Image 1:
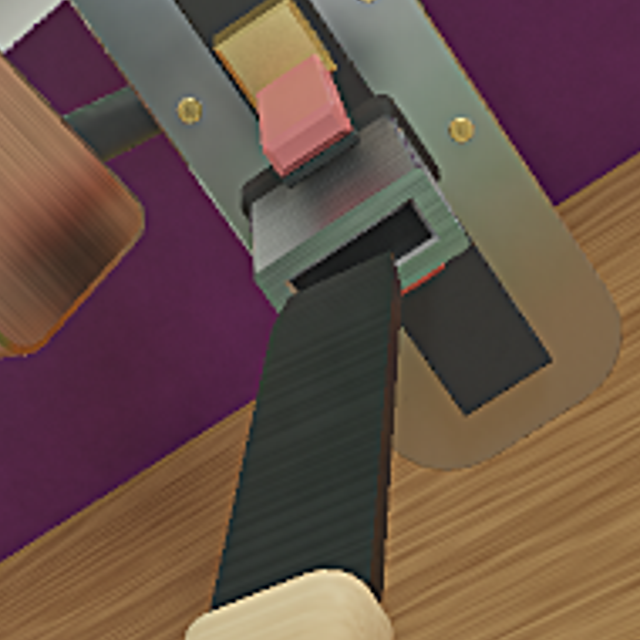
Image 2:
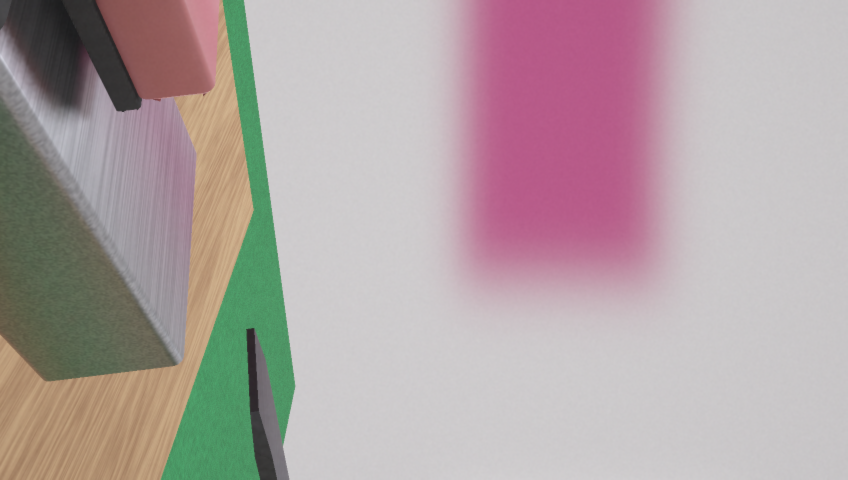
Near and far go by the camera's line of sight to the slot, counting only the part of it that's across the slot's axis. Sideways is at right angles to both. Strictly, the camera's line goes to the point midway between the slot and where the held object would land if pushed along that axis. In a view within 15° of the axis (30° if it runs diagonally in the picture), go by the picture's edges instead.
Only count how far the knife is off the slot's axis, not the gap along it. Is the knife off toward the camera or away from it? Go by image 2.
toward

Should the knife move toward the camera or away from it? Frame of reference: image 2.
away

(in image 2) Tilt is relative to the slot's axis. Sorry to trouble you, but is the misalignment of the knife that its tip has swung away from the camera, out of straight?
Yes

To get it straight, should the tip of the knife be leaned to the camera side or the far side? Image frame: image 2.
Lean it 9° to the camera side.

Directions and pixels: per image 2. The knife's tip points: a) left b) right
b

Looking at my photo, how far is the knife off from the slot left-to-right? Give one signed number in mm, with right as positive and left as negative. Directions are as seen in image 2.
+6.4 mm

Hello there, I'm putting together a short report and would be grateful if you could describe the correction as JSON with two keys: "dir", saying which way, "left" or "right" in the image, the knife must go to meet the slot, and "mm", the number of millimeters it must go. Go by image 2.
{"dir": "left", "mm": 6.4}
